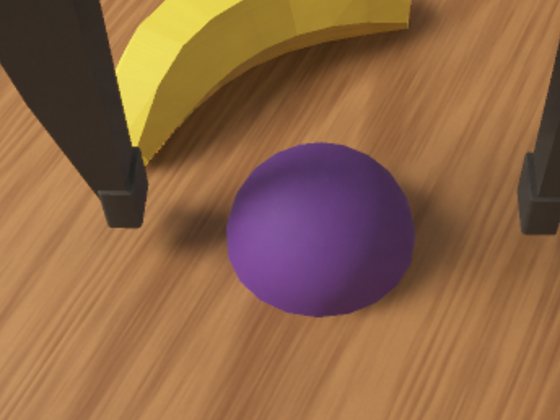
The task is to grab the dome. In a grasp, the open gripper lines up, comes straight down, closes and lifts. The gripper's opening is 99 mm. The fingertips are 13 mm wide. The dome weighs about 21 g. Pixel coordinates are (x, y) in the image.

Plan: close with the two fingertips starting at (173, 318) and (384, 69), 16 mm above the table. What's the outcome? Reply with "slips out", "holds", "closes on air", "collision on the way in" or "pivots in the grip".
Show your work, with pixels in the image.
Way in: clear.
The fingers overlap it by 9 mm from their tips.
They meet a corner or a slope.
That's too steep for friction to hold.
Answer: slips out
